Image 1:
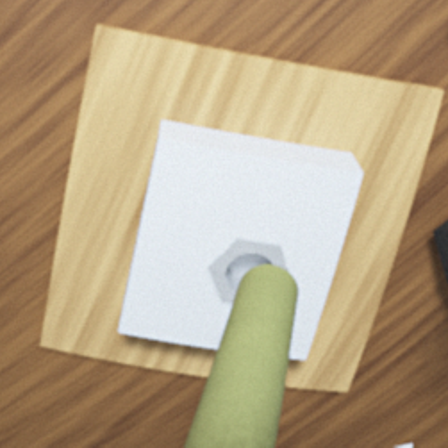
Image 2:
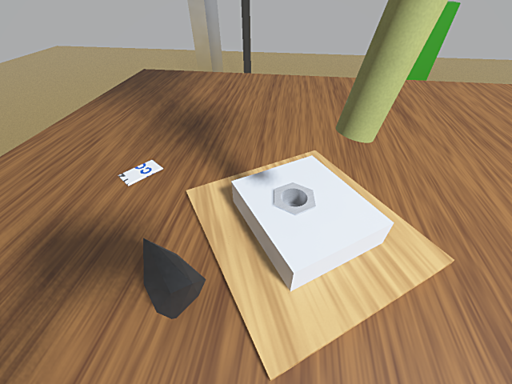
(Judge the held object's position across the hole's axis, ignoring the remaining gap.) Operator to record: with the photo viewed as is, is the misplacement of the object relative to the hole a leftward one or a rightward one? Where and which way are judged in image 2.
Rightward

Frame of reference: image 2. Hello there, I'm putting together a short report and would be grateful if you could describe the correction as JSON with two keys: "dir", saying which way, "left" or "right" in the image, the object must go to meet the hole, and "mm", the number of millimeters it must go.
{"dir": "left", "mm": 21.8}

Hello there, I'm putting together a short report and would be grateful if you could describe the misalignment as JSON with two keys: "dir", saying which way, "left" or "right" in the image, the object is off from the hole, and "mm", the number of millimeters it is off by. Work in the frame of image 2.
{"dir": "right", "mm": 21.8}

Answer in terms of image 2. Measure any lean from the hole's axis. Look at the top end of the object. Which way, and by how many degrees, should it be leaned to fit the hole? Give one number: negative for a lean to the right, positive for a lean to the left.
+9°

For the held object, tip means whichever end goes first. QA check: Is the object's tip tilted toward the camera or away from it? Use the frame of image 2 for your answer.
The tip is tilted 7° toward the camera.

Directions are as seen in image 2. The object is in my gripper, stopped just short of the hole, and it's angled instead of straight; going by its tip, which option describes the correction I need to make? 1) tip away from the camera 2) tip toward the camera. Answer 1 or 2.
1

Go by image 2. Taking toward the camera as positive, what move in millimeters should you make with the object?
-14.4 mm

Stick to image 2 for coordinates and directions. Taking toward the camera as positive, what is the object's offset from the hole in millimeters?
14.4 mm
